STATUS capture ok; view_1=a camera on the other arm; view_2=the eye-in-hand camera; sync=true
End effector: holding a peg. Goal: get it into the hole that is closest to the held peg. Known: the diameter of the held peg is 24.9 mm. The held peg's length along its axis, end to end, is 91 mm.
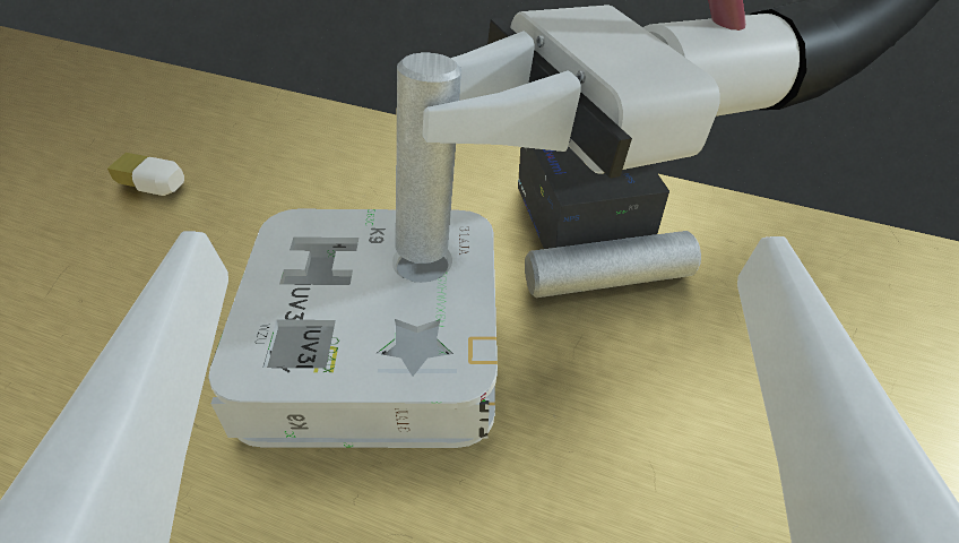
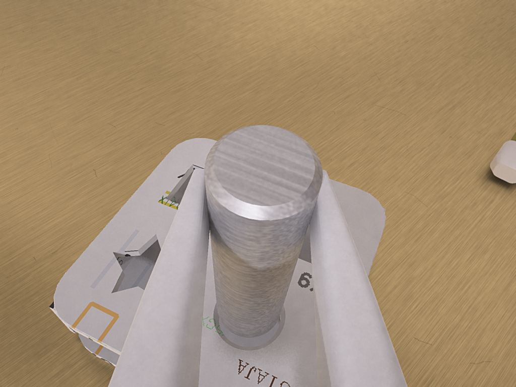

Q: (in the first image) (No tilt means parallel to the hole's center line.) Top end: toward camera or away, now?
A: away
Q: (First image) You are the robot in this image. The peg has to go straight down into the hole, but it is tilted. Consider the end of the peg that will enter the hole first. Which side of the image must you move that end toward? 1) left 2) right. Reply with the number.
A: 2
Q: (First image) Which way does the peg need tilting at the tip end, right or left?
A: Right
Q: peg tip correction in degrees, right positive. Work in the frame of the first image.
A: 5
